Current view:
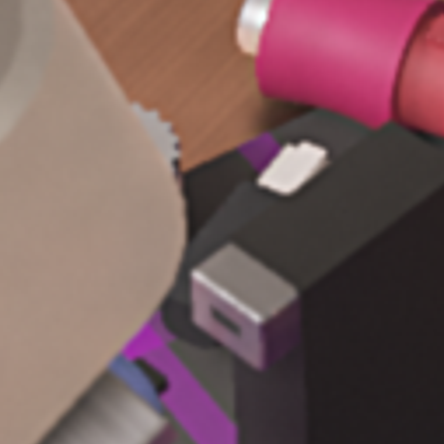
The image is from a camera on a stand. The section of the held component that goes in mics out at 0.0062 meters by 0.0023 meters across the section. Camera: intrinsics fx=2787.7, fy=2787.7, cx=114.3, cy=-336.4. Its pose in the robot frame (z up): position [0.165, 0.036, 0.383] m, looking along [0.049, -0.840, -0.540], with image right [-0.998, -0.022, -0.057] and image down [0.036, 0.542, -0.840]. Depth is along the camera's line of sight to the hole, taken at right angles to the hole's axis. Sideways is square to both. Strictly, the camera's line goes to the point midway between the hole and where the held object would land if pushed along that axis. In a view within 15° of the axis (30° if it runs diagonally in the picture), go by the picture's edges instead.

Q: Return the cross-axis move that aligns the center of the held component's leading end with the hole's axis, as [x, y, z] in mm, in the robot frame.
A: [1.3, -1.3, -3.3]
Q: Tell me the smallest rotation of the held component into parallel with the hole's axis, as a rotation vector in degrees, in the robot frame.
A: [0, 0, 0]
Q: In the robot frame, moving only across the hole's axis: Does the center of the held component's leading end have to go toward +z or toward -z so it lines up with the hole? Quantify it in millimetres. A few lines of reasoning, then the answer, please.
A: Move toward the bottom of the picture ≈ 0.4 mm, along [-0.57, 0.59, -0.58]
Move further from the camera ≈ 3.8 mm, along [0.40, -0.41, -0.82]
z: 0.4 × -0.58 + 3.8 × -0.82 = -3.3 mm
Final answer: -z, 3.3 mm
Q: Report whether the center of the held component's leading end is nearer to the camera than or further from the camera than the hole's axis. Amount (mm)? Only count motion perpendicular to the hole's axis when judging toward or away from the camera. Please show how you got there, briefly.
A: Tip at [154, 371], hole at [226, 322]
Gap along the axis ≈ 16.0 mm
Pushed straight in, it lands at [234, 312]
Its miss has a component of 12.2 px nearer to the camera
Scale that way ≈ 3.24 px/mm
Offset = 12.2 / 3.24 = 3.8 mm
Final answer: nearer, 3.8 mm
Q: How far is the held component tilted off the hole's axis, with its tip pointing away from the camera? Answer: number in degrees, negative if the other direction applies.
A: 0
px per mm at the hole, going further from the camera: 3.2
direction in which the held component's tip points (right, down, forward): [0.73, -0.40, 0.55]
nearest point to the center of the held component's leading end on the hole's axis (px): [147, 381]
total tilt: 0°
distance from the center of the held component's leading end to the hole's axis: 3.8 mm
